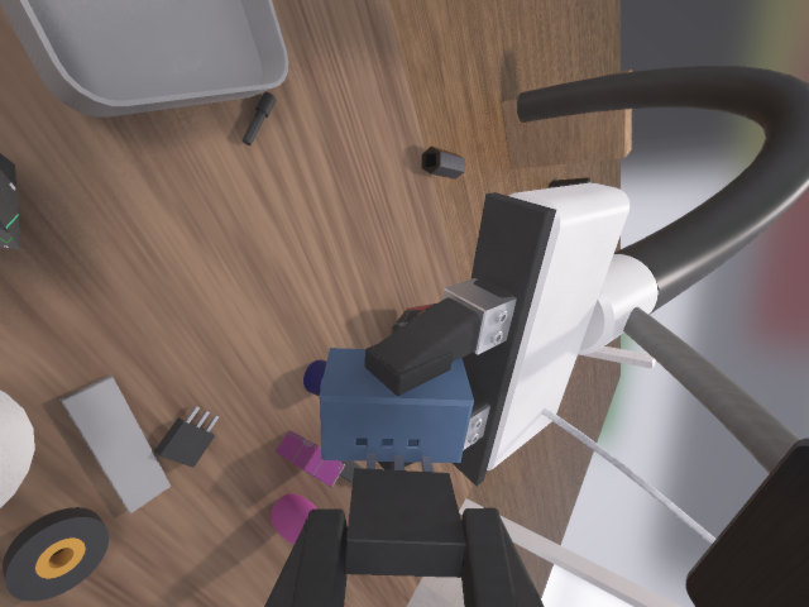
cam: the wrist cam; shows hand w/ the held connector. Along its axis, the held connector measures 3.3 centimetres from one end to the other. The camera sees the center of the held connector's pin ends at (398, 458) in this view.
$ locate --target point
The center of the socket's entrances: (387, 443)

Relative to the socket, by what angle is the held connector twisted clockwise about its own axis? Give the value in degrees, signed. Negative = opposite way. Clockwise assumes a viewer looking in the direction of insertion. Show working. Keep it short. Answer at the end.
Across its tip, its midline runs from (367, 456) to (429, 459)
Matched to the socket, that would run from (367, 457) to (430, 458)
So it's rolled about 2° clockwise
So: 2
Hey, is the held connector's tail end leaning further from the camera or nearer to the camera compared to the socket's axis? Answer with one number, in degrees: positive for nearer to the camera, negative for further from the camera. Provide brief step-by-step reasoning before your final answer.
If it were straight, the held connector would be seen about 50° from end-on
It's seen about 36° from end-on
Its tail end leans 50 - 36 = 14° nearer to the camera, so its tip points further from the camera
So: 14
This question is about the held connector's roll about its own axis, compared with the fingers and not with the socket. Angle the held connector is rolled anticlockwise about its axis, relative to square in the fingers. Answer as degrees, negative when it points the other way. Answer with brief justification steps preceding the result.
Across its tip, its midline runs from (367, 456) to (429, 459)
Square in the fingers, that would run from (366, 459) to (430, 457)
So it's rolled about 6° clockwise
So: -6
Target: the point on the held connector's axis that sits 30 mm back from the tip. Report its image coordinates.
(404, 546)
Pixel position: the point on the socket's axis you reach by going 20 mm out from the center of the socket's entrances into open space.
(387, 504)
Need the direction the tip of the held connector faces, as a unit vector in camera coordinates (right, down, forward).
[-0.06, -0.25, 0.97]
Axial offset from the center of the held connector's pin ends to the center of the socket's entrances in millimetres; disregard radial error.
6.3 mm
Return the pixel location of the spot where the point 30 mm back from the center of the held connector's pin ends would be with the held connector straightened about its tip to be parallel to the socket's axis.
(402, 569)
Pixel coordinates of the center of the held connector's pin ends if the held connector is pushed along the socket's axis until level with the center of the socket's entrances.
(398, 441)
